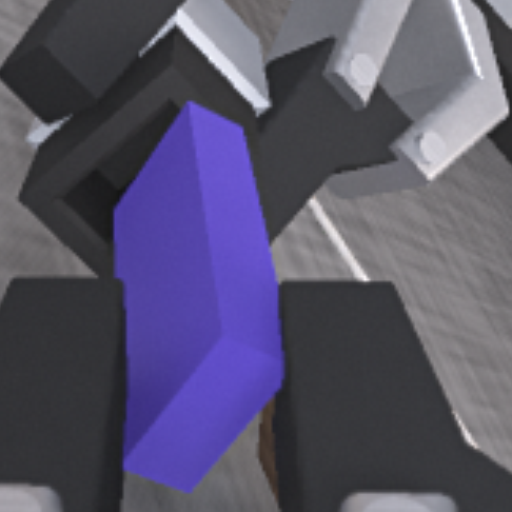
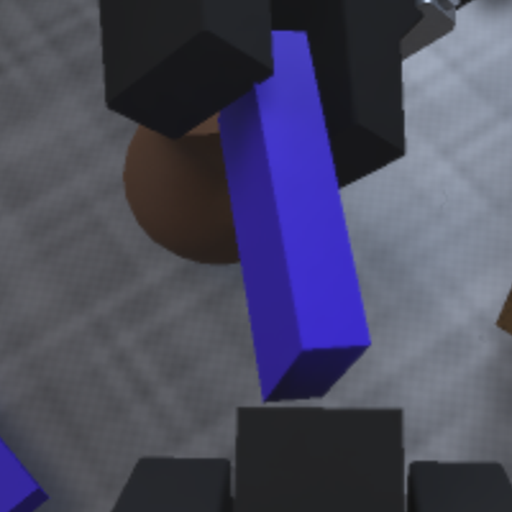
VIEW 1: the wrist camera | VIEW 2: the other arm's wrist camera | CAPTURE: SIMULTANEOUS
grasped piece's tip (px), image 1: (176, 169)
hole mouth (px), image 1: (137, 179)
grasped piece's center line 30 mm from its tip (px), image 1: (198, 355)
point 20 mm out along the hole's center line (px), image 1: (125, 259)
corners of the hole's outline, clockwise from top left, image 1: (59, 201), (169, 107), (217, 157), (107, 247)
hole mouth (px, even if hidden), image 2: (319, 431)
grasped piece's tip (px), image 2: (313, 375)
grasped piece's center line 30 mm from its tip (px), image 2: (268, 131)
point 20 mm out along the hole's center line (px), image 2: (321, 260)
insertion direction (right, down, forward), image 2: [-0.02, 0.96, -0.29]
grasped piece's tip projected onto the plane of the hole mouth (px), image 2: (312, 421)
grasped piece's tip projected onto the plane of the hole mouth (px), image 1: (177, 153)

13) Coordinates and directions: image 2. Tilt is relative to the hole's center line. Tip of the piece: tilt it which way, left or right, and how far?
10.7° to the left

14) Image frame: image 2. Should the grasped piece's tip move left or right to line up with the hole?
right

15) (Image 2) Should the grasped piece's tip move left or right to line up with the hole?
right

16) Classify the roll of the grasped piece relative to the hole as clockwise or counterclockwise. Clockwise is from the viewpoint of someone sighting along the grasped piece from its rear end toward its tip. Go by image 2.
counterclockwise

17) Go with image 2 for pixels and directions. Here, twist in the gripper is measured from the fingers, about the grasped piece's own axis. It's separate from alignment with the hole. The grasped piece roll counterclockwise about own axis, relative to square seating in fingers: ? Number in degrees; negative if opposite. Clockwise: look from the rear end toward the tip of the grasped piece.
-31.4

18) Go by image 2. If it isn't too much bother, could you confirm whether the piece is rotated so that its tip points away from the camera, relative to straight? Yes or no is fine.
No

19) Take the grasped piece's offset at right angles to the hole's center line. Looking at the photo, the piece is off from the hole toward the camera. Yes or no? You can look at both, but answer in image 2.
Yes

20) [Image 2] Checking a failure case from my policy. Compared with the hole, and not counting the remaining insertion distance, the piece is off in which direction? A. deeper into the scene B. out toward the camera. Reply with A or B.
B

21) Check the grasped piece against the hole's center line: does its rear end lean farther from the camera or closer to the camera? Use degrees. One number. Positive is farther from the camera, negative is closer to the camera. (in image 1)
9.4

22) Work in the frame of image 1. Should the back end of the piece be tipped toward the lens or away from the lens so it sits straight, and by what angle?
Toward the lens, 9.4°

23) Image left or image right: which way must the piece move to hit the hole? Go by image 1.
Image left

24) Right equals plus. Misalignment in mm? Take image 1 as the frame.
4.4 mm
